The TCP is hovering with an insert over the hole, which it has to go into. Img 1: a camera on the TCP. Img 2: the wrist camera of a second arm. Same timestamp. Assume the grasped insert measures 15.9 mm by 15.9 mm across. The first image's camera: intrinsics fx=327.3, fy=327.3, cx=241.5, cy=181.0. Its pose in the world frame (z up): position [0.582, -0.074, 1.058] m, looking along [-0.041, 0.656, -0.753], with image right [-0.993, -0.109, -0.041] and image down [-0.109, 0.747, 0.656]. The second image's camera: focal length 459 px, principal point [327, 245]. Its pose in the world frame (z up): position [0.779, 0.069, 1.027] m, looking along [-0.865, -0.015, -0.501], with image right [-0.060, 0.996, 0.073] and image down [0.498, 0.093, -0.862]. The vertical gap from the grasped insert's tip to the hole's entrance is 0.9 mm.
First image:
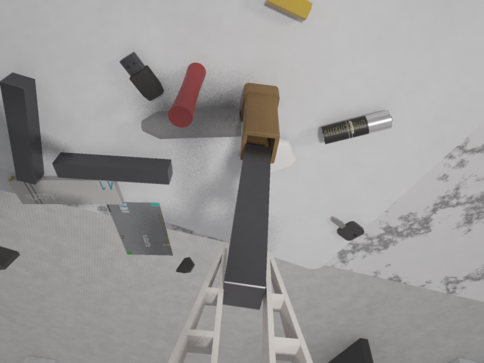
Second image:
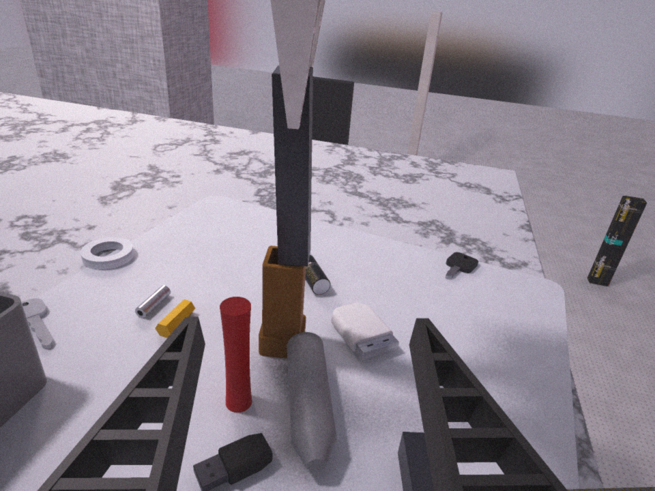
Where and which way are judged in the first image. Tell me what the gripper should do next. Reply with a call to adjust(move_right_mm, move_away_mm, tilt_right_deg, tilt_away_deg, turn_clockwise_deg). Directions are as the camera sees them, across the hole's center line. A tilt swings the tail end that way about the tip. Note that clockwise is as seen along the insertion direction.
adjust(1.8, -5.2, 3, 3, 0)
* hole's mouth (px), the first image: [259, 148]
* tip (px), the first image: [256, 155]
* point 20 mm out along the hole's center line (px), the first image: [259, 168]
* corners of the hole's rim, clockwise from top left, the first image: [247, 135], [275, 138], [270, 160], [244, 157]
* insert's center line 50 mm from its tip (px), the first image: [250, 211]
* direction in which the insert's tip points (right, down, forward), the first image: [0.09, -0.62, 0.78]
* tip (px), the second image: [294, 257]
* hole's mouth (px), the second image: [285, 256]
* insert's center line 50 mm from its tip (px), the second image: [294, 173]
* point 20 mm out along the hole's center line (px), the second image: [286, 224]
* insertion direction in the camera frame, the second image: [-0.07, 0.86, 0.50]
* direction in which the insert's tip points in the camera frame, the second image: [-0.03, 0.84, 0.55]
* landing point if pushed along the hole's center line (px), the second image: [294, 258]
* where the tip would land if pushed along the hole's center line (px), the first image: [256, 155]
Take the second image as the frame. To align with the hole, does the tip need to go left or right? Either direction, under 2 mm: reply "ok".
left
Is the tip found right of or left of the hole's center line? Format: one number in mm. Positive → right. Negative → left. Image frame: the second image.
5
